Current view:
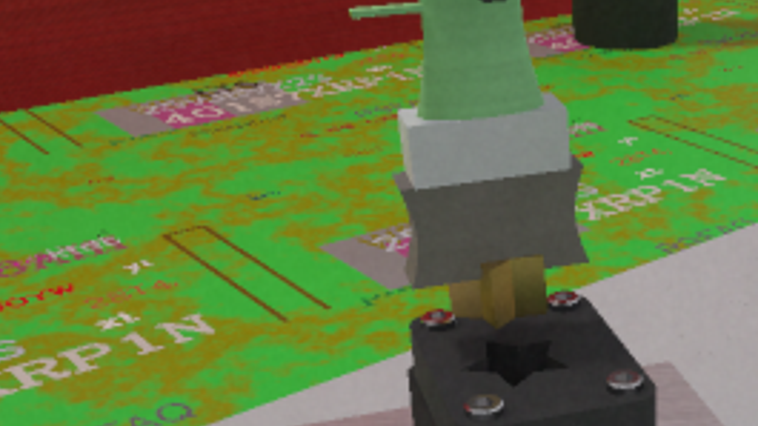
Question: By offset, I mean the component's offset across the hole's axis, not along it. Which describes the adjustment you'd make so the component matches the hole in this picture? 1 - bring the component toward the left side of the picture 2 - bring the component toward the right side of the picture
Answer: 2
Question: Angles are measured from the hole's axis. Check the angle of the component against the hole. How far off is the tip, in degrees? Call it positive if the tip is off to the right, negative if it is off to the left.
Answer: +2°
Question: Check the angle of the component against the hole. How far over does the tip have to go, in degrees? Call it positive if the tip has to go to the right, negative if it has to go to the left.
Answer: -2°
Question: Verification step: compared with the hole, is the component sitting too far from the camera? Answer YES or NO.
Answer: YES
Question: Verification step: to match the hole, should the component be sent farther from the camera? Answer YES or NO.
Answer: NO
